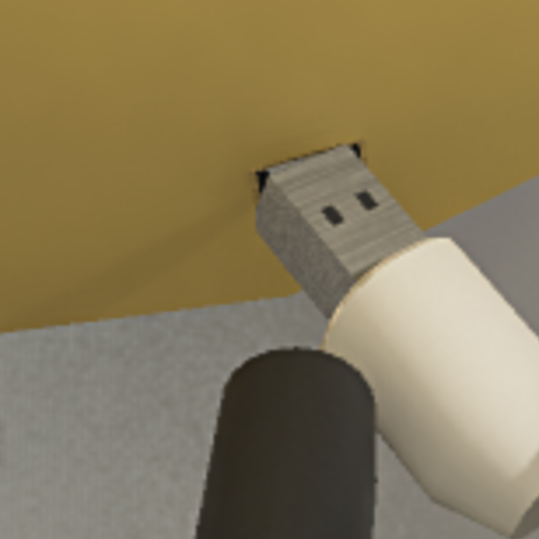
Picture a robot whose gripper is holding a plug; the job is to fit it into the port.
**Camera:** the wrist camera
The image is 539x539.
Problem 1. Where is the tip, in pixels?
(294, 188)

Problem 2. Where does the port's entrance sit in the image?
(311, 178)

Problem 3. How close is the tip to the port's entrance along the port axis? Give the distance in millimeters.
2 mm

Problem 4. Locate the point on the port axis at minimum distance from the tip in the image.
(317, 199)

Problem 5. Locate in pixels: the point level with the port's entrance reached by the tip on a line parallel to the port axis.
(288, 167)

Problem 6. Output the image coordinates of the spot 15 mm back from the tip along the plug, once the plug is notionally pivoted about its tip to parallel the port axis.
(342, 361)

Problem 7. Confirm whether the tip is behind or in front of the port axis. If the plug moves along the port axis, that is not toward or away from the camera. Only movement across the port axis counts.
In front

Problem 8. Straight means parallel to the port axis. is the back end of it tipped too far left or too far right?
right

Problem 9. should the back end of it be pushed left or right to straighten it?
left

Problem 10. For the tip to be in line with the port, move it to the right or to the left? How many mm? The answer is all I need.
1 mm right

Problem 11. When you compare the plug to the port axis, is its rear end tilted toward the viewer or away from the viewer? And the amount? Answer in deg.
0°

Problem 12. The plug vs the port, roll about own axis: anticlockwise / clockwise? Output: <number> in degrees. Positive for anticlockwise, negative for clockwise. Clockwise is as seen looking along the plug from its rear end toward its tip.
-26
